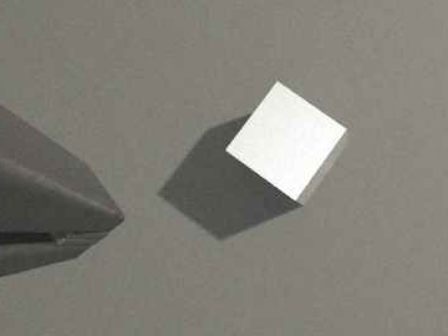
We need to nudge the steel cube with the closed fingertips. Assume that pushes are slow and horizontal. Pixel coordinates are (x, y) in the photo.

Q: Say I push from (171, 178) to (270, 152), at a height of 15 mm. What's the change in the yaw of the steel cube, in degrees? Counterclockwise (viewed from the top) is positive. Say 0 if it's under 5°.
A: -15
